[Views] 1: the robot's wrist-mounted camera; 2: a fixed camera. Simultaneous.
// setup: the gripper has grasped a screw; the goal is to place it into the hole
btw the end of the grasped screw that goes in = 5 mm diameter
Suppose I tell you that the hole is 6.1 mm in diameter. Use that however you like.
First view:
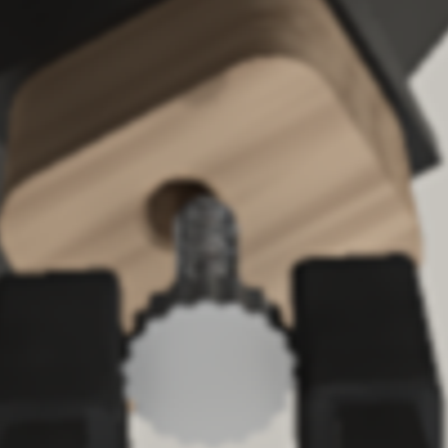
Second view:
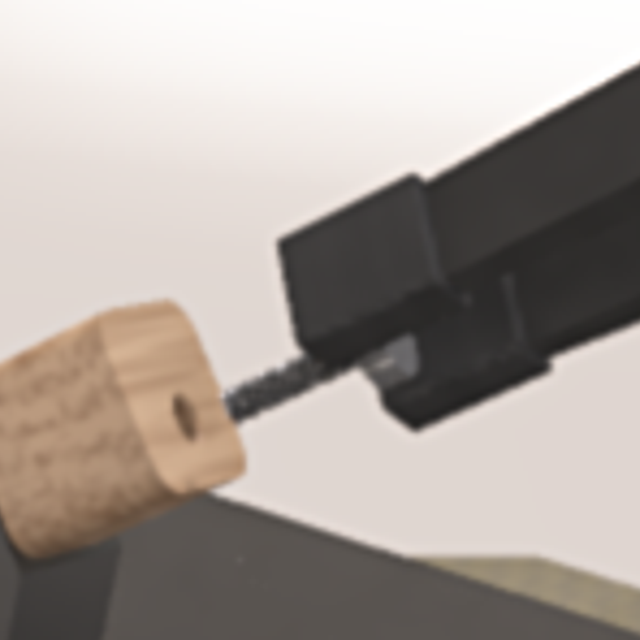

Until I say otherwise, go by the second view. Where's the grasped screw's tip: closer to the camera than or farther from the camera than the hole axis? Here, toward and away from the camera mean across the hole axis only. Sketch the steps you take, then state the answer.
The second view: tip at (230, 408), hole at (187, 419)
The first view: tip at (207, 224), hole at (183, 214)
Let g be the gap along the axis, d the offset away from the second view's camera, and s the offset downward in the second view
s ≈ 1.0 mm
In the second view it looks 5.0 mm out along the axis: 0.93 g + 0.36 d = 5.0
In the first view it looks 1.8 mm across the axis (right is positive): -0.83 d - 0.56 s = 1.8
Solving: g = 6.5 mm, d = -2.8 mm
So: closer
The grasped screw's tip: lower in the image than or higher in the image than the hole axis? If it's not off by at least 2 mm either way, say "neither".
neither
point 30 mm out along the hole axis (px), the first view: (189, 420)
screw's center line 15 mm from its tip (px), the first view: (208, 327)
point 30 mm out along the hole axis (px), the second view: (413, 313)
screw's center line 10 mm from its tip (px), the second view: (305, 372)
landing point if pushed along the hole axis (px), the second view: (182, 430)
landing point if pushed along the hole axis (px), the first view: (205, 185)
